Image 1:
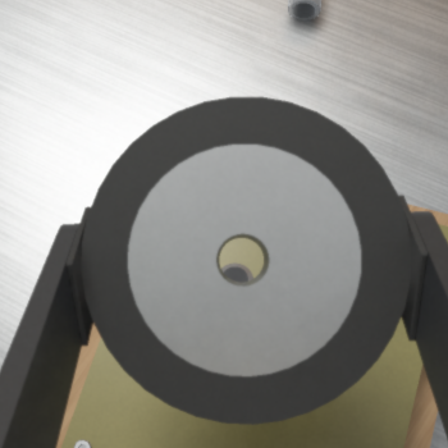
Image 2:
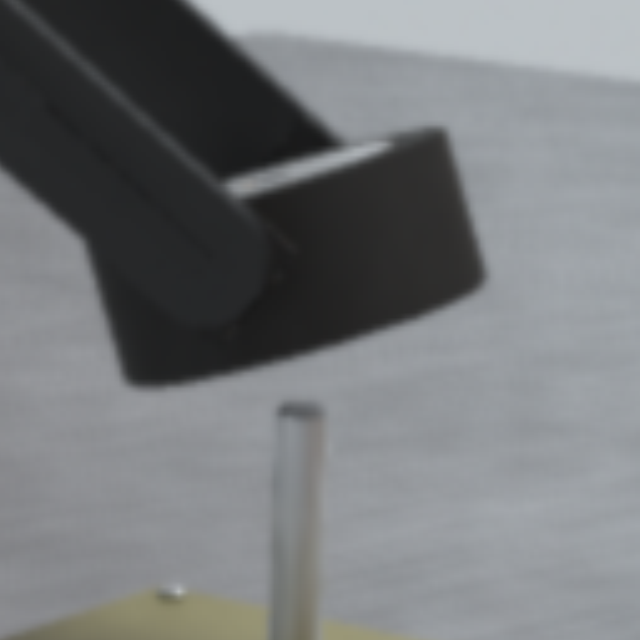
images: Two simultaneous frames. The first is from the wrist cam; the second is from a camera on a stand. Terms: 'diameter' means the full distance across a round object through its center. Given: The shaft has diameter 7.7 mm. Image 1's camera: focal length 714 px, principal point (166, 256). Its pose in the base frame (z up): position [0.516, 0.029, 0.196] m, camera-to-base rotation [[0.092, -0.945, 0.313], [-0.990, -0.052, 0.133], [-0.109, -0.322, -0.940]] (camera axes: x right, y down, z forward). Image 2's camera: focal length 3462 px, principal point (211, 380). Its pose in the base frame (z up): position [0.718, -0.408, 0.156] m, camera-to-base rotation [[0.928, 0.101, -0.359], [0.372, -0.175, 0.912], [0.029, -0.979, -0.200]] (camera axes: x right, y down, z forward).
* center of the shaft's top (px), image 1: (234, 279)
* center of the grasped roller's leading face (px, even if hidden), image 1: (241, 260)
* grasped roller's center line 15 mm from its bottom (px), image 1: (242, 260)
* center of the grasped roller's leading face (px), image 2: (307, 333)
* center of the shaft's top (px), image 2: (302, 404)
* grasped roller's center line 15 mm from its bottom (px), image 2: (276, 228)
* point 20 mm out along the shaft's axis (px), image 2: (307, 261)
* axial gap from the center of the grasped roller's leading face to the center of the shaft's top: 10.3 mm
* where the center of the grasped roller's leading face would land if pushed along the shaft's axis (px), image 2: (304, 407)
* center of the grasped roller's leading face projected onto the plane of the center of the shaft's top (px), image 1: (242, 276)
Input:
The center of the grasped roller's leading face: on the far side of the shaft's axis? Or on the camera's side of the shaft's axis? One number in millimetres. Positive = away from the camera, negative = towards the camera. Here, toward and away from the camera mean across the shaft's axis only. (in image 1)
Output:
0.6
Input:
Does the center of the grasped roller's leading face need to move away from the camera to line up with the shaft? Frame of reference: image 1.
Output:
no
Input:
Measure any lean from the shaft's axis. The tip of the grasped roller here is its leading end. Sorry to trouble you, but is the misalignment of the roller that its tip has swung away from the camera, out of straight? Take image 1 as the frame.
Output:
Yes
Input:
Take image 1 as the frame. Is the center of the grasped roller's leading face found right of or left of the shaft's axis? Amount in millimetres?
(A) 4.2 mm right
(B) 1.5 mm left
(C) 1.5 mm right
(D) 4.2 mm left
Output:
C
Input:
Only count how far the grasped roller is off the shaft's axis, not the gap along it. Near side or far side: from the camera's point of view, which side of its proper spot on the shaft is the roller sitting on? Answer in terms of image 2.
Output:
Near side
